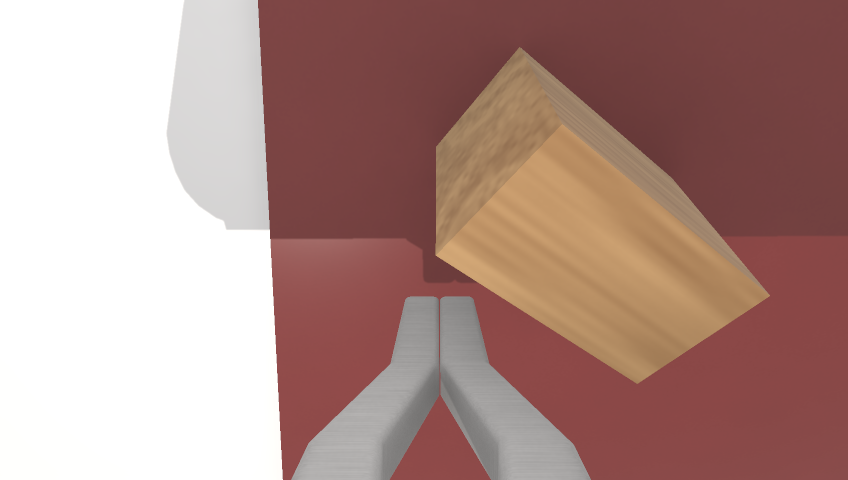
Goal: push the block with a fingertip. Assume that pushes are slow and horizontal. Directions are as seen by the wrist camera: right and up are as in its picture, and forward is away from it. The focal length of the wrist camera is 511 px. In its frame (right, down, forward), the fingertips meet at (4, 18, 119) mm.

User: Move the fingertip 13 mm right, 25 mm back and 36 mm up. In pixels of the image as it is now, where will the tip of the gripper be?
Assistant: (512, 140)

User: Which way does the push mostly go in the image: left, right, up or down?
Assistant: up

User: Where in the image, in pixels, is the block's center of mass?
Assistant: (576, 209)

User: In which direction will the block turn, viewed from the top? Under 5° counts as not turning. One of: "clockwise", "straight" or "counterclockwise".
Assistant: clockwise

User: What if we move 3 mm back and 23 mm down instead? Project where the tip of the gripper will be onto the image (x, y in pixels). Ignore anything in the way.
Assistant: (439, 419)

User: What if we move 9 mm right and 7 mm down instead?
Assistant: (478, 346)

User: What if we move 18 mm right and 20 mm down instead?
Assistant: (517, 402)
